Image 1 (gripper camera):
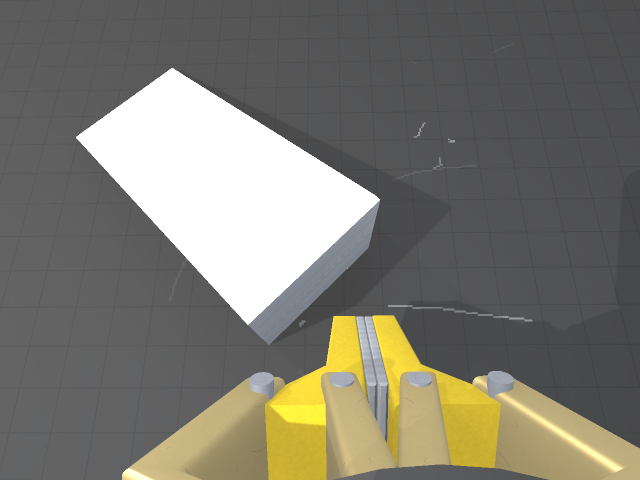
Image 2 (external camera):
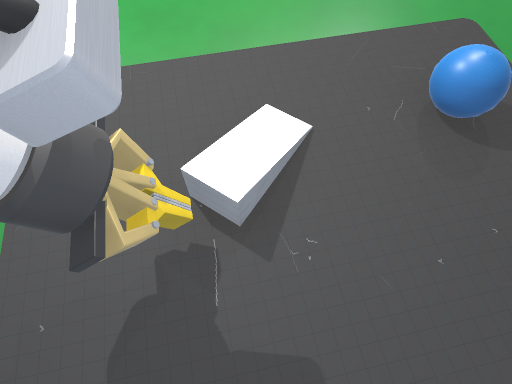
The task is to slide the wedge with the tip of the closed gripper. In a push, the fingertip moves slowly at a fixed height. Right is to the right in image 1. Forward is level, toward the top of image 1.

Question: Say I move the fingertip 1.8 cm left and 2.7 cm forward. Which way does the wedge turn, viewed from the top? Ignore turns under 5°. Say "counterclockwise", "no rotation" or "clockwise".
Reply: no rotation

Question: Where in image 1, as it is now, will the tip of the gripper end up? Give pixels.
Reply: [300, 253]

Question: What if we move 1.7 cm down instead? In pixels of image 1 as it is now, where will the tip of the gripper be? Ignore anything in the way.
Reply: [359, 353]

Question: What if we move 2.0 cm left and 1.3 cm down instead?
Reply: [295, 352]
